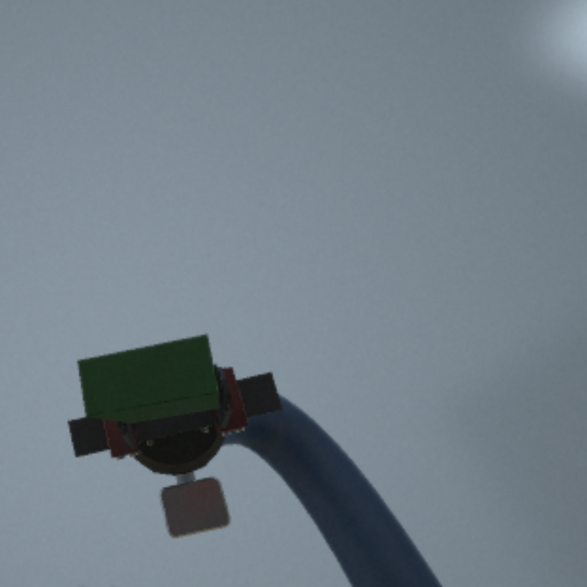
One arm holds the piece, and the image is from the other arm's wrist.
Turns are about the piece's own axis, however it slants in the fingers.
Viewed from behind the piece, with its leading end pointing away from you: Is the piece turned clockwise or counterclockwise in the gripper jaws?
Counterclockwise
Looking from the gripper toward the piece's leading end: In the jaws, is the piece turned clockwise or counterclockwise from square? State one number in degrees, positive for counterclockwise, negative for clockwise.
4
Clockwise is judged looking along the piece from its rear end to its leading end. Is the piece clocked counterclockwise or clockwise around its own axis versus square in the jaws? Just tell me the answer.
Counterclockwise
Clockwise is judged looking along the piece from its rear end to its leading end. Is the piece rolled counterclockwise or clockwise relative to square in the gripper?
Counterclockwise
